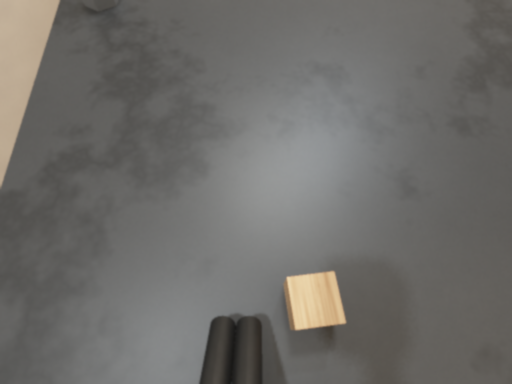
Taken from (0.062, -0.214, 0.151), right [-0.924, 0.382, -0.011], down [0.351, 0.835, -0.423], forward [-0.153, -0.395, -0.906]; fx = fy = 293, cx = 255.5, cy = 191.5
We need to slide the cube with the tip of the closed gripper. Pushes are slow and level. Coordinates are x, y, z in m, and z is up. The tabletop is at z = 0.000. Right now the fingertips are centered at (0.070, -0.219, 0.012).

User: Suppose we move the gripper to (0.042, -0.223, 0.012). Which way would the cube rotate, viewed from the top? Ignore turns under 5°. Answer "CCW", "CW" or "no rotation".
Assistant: CW
